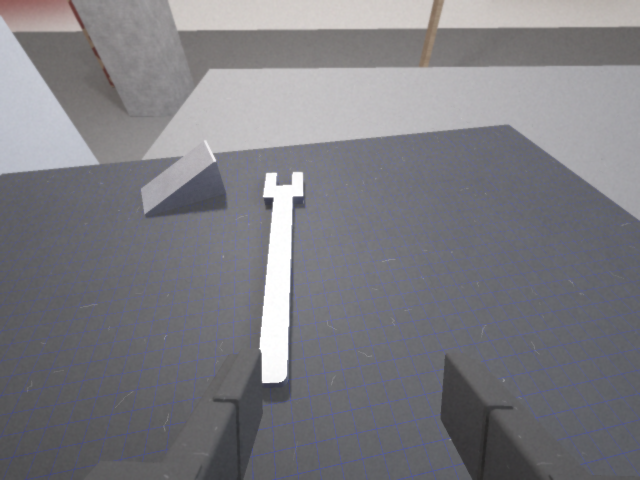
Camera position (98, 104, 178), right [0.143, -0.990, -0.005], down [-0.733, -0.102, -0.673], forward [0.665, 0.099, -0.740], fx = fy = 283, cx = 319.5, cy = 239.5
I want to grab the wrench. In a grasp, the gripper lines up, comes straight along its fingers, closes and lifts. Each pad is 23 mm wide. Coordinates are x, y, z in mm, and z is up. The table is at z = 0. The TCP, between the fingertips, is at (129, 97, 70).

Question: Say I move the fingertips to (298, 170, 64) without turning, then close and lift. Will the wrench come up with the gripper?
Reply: No

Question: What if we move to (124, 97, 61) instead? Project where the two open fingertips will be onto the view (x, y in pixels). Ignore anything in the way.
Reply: (262, 403) and (436, 407)

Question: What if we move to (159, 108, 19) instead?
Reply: (272, 348) and (385, 350)

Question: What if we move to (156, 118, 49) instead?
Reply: (242, 328) and (373, 330)

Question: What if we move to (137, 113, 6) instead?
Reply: (257, 397) and (373, 400)

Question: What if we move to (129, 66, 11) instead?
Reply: (342, 427) and (470, 430)

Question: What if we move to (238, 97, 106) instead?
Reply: (310, 135) and (433, 136)

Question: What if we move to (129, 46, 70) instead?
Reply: (411, 405) and (603, 410)

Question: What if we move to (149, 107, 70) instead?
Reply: (252, 324) and (408, 327)
